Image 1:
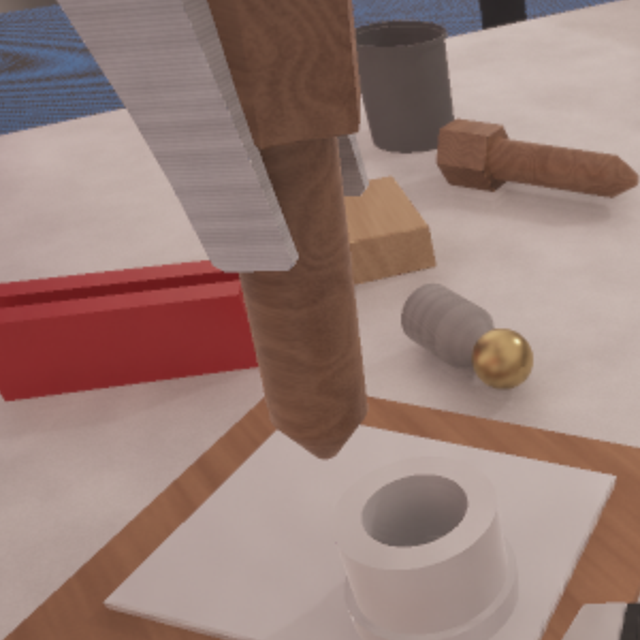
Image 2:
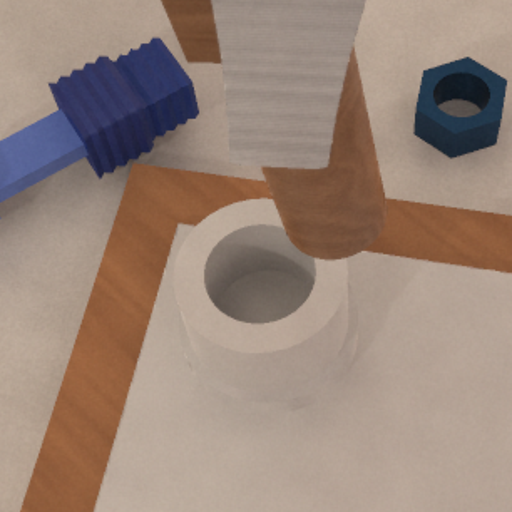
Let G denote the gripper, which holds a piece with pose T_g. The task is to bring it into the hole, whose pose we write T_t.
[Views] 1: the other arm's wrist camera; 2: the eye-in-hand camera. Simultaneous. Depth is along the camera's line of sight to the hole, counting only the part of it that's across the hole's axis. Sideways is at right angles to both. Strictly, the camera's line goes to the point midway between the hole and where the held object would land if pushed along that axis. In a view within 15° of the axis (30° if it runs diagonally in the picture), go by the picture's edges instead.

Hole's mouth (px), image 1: (415, 509)
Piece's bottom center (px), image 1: (326, 451)
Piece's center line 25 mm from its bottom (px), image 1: (308, 345)
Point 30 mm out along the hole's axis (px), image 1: (384, 389)
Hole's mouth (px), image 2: (259, 272)
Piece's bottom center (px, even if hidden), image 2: (343, 244)
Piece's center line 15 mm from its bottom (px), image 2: (330, 200)
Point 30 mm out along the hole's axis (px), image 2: (244, 186)
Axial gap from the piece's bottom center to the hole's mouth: 12.9 mm
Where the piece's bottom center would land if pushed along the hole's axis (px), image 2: (344, 278)
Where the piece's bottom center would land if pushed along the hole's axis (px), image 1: (341, 499)

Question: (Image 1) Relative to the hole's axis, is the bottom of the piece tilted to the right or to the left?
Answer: Left

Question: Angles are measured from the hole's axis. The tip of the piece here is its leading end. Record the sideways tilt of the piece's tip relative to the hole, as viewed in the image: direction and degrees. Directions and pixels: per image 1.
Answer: Left, 6.8°

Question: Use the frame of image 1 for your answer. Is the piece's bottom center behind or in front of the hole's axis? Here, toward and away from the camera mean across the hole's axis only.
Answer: Behind

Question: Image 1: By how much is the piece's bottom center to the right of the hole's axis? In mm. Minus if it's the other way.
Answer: -13.2

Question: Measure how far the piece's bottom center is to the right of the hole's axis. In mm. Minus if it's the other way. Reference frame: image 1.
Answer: -13.2

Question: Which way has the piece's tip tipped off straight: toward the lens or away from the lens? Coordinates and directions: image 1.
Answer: Away from the lens, by 3.5°.

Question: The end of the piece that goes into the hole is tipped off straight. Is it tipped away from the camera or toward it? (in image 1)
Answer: away

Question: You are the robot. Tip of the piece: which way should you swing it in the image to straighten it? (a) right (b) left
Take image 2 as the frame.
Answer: b
